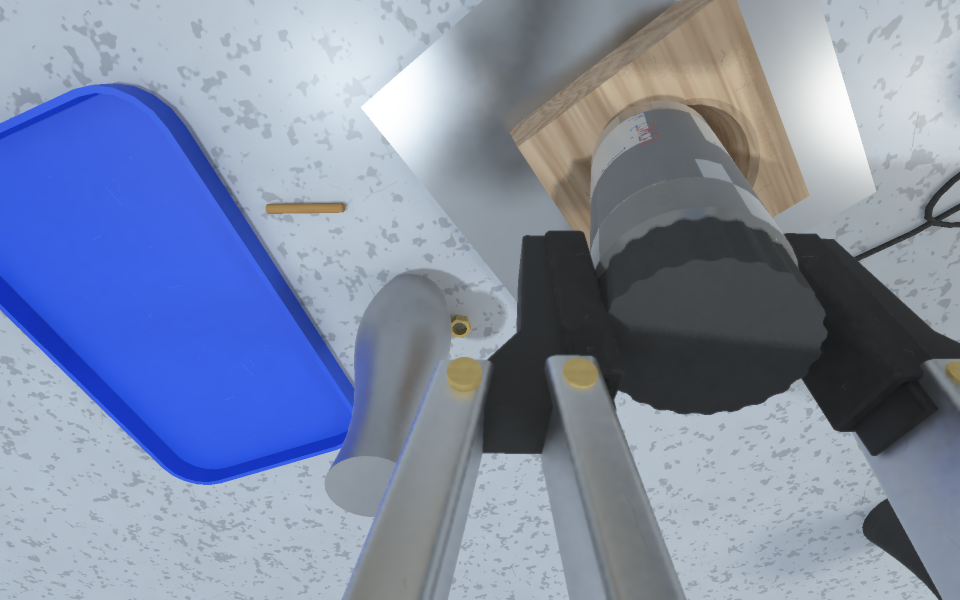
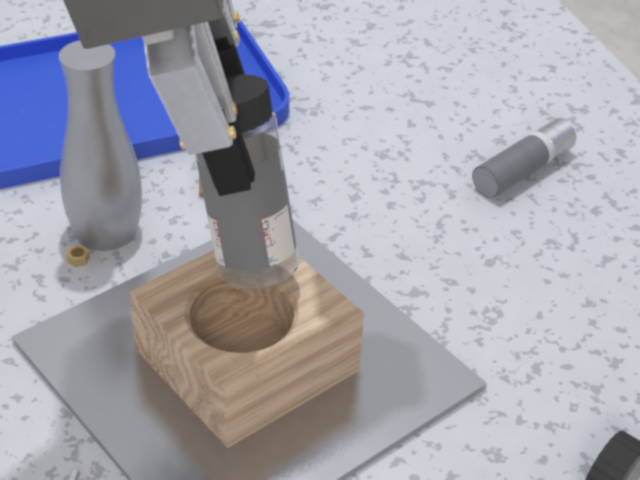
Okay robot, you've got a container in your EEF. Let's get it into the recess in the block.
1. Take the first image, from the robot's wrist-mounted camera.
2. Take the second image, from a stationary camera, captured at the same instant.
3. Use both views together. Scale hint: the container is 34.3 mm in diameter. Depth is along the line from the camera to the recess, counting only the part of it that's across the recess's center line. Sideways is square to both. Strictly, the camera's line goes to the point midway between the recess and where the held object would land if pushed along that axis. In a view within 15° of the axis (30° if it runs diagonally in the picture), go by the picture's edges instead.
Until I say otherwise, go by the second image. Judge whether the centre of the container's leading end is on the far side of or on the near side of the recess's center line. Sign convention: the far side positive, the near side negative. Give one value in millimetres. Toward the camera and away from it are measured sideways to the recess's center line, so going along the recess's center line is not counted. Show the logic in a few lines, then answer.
The second image: leading end at (259, 271), recess at (241, 311)
The first image: leading end at (649, 159), recess at (684, 178)
Let g be the gap along the axis, d the offset away from the second image's camera, and s the offset to the right in the second image
s ≈ 7.6 mm
In the second image it looks 16.9 mm out along the axis: 0.71 g + 0.7 d - 0.01 s = 16.9
In the first image it looks -11.4 mm out along the axis: 0.47 g - 0.79 d - 0.39 s = -11.4
Solving: g = 8.4 mm, d = 15.7 mm
Answer: 15.7

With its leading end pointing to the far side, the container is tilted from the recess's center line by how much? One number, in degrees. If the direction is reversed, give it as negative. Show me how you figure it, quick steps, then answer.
Leading end at (259, 271)
30 mm back along its center line: (248, 208)
If it were straight, that would be at (259, 216)
The difference has a component of 10.3 px to the far side
At about 1.58 px/mm, that's 10.3 / 1.58 = 6.5 mm
Its tail end leans asin(6.5 / 30) = 13° that way, so its leading end points to the near side
Answer: -13

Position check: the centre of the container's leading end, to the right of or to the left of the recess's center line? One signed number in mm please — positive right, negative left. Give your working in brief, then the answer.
Leading end at (259, 271), recess at (241, 311)
Gap along the axis ≈ 8.3 mm
Pushed straight in, it lands at (259, 285)
Its miss has a component of 18.0 px right
Scale that way ≈ 2.37 px/mm
Offset = 18.0 / 2.37 = 7.6 mm
Answer: 7.6

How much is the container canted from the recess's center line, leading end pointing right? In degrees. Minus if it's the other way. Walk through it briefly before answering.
Leading end at (259, 271)
30 mm back along its center line: (248, 208)
If it were straight, that would be at (259, 216)
The difference has a component of 11.2 px left
At about 2.45 px/mm, that's 11.2 / 2.45 = 4.6 mm
Its tail end leans asin(4.6 / 30) = 9° that way, so its leading end points right
Answer: 9
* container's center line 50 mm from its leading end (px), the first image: (673, 242)
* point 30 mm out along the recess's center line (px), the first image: (731, 205)
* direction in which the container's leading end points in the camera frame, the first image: [0.20, -0.60, 0.78]
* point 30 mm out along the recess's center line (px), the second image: (241, 258)
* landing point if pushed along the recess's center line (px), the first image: (640, 154)

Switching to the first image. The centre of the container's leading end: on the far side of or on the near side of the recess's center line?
near side

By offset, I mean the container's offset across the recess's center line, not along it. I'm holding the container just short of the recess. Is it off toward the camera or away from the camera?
It's off toward the camera.
